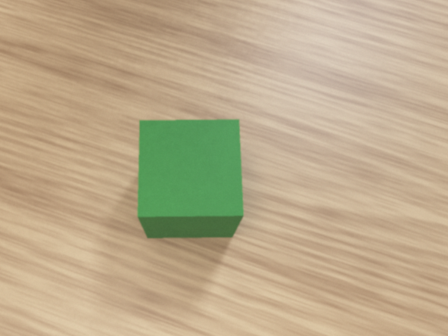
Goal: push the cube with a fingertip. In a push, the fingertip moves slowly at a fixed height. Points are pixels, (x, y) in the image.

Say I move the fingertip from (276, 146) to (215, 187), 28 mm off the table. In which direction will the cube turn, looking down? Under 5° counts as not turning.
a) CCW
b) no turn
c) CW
c
